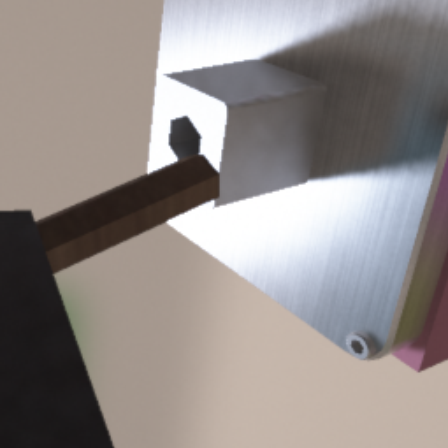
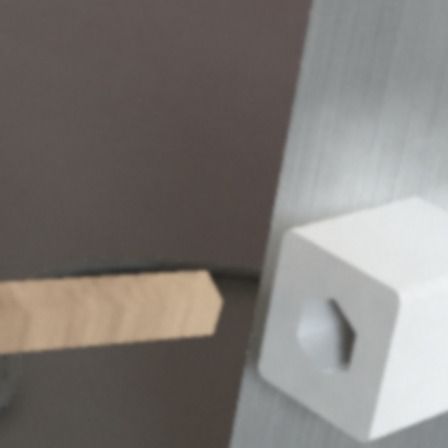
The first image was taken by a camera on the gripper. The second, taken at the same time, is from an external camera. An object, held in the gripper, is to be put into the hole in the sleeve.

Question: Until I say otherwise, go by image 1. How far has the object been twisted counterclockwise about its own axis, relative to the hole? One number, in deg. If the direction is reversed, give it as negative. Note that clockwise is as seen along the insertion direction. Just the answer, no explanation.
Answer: 0
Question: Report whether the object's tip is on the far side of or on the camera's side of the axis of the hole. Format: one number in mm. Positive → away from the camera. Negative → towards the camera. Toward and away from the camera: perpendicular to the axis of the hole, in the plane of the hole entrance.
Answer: -15
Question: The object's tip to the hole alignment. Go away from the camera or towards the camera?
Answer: away
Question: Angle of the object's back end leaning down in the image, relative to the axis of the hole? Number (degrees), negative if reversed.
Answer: +9
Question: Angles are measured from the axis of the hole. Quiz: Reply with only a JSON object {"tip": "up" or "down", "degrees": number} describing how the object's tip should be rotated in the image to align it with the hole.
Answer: {"tip": "down", "degrees": 9}
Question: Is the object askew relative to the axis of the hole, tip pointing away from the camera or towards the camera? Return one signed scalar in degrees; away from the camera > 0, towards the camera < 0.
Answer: -4
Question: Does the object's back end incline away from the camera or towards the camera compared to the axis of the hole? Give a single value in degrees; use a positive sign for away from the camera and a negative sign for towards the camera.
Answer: +4
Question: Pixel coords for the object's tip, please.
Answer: (205, 175)
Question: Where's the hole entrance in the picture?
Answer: (184, 140)
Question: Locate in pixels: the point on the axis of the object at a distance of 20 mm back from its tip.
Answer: (119, 213)
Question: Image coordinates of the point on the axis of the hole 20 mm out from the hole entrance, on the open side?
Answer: (106, 157)
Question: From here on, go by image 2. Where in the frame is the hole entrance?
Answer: (326, 336)
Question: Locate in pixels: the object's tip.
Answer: (199, 303)
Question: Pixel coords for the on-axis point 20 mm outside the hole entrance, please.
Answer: (223, 369)
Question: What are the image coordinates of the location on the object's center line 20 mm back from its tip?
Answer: (94, 311)
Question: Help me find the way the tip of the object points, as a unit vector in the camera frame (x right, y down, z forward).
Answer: [0.71, -0.09, 0.69]
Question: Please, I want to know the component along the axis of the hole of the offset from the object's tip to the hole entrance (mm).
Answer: 9
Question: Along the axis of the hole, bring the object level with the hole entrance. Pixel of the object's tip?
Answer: (243, 291)
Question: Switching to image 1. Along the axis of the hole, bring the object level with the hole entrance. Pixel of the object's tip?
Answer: (240, 166)
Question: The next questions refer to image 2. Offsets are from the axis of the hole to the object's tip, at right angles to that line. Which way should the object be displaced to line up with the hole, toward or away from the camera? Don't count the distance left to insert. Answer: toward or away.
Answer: toward
